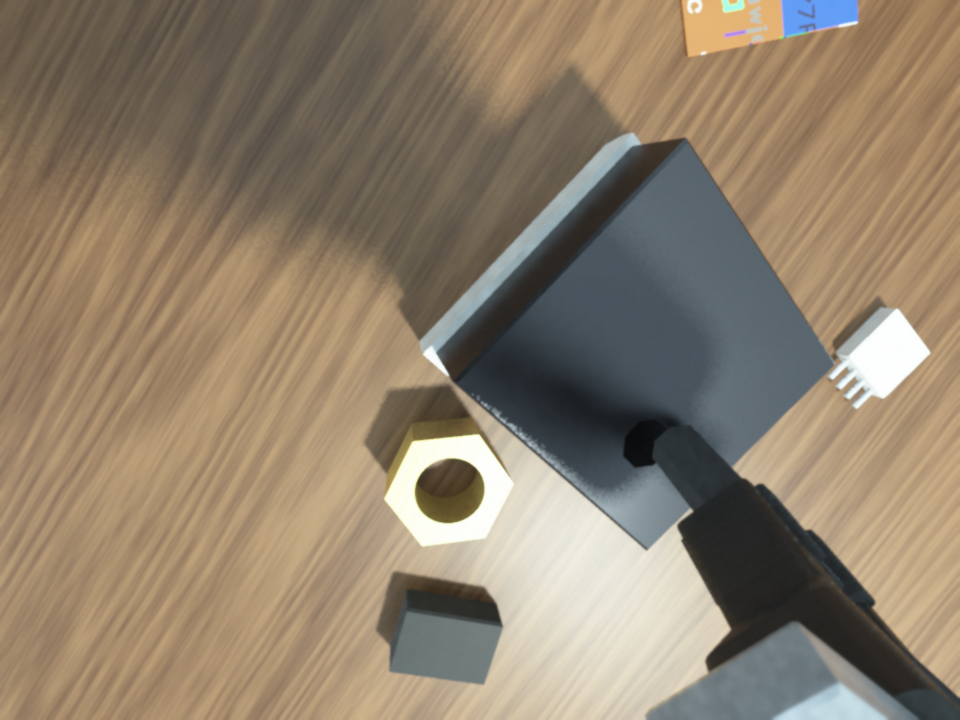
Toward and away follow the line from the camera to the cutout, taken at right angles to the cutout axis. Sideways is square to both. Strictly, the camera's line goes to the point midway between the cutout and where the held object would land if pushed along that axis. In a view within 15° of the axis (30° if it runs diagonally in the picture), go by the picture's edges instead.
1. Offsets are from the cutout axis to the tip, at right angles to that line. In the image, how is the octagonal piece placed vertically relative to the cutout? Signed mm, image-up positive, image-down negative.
+4.1 mm
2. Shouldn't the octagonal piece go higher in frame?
No
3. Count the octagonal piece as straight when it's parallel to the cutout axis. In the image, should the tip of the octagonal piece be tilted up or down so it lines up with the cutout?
down
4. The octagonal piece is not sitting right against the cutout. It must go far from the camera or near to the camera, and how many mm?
Near to the camera, by 6.1 mm.
